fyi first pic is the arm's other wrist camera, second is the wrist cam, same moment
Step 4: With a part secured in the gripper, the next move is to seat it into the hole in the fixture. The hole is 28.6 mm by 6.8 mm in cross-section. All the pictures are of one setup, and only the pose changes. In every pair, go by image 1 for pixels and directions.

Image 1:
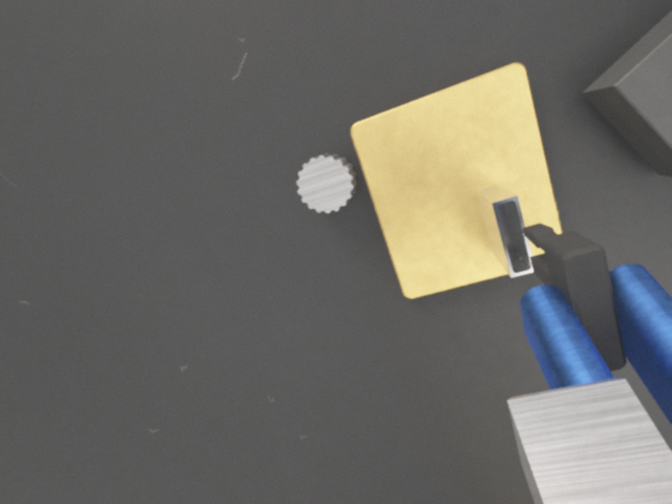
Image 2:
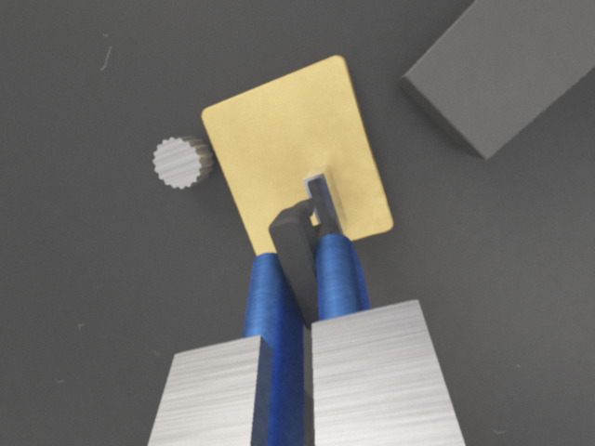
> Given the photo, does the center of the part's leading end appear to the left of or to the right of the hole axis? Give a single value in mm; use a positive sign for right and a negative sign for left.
0.0
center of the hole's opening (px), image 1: (514, 237)

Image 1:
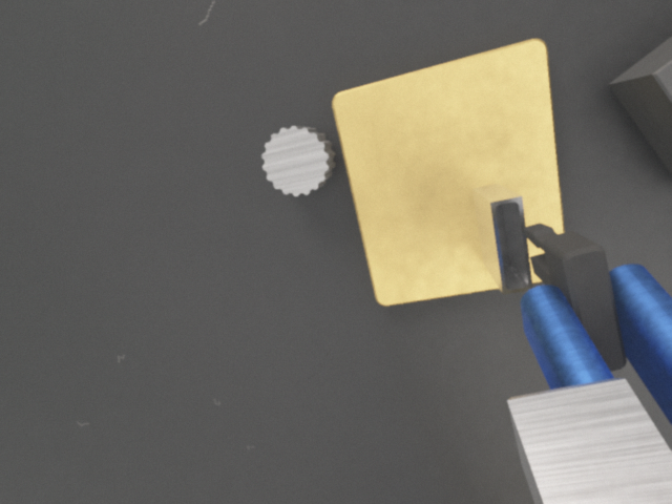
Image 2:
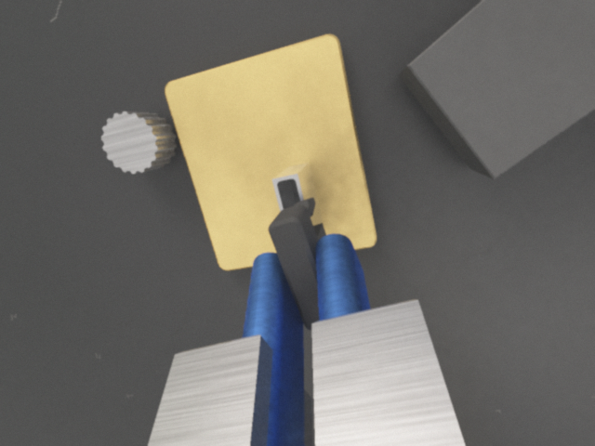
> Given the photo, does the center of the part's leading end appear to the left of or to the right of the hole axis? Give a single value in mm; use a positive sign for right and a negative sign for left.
+8.3
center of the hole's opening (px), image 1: (512, 247)
